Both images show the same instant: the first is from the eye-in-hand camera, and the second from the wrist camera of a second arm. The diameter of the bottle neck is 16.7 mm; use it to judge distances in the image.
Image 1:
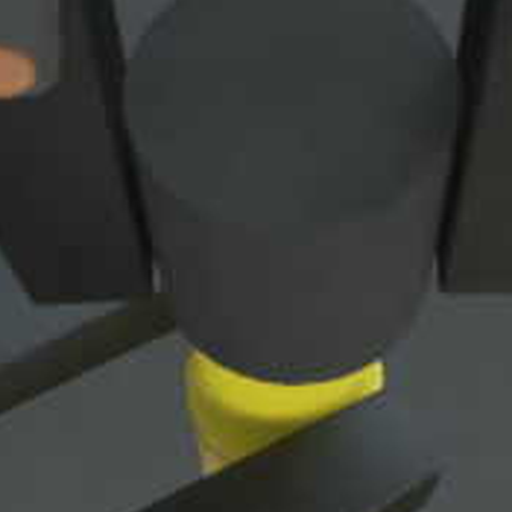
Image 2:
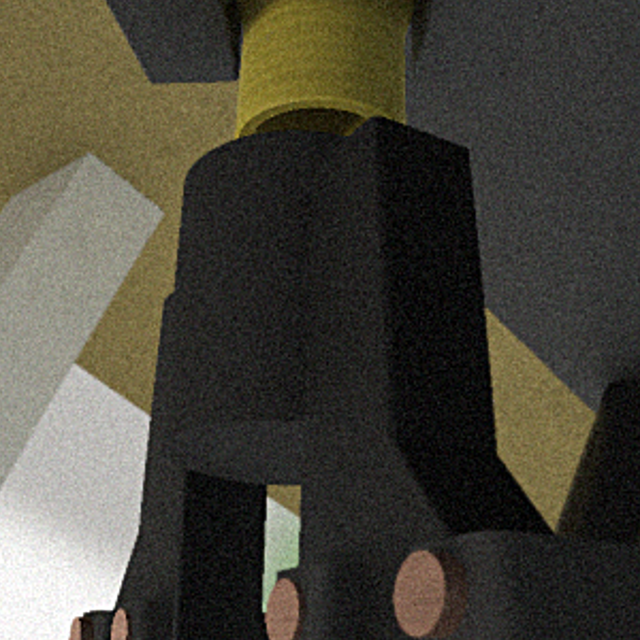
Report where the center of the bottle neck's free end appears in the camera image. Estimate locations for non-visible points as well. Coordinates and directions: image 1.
[279, 280]
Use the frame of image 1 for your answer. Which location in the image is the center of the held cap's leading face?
[295, 264]
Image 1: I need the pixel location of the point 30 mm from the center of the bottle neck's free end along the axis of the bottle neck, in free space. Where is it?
[270, 79]
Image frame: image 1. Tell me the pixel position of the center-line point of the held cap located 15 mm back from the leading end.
[293, 169]
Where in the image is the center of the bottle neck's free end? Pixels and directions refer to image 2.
[320, 147]
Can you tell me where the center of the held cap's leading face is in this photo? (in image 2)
[302, 192]
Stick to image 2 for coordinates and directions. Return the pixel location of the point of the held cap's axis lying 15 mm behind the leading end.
[296, 339]
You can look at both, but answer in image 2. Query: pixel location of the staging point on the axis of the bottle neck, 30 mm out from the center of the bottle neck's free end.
[310, 448]
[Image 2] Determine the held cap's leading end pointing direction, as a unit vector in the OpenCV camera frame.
[0.03, -0.94, 0.35]
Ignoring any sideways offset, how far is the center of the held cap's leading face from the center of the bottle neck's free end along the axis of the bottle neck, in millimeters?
4.8 mm
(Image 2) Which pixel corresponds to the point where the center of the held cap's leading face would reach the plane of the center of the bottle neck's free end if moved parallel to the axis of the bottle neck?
[304, 150]
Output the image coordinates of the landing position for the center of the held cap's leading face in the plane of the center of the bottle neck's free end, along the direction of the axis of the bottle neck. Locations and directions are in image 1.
[296, 290]
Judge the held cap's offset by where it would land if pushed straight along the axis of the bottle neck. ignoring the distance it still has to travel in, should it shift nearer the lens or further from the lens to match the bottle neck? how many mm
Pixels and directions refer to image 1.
further from the lens, 1.0 mm
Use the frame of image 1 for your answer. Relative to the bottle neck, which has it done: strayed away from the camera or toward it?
toward
